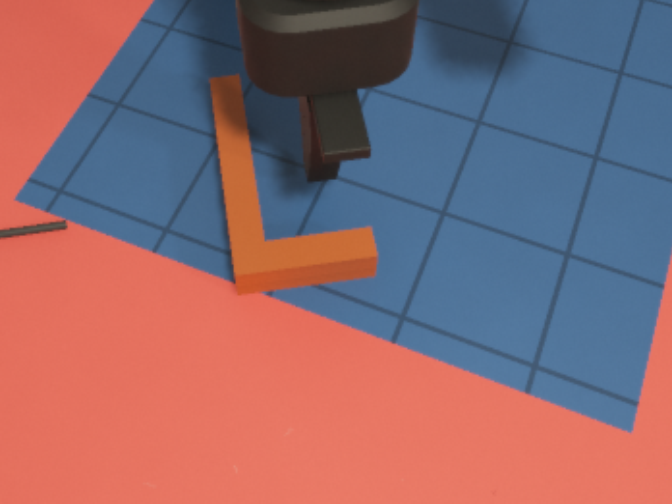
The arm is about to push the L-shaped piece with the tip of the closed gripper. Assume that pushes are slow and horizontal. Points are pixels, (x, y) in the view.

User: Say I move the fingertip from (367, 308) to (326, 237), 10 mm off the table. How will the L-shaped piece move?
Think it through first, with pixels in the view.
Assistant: In the view, it goes mostly up.
The center of mass is at (261, 201).
The push's line passes right of the center of mass.
Pushing up, right of the center of mass, turns it counterclockwise.
Answer: It slides, and turns counterclockwise by about 5° (seen from above).
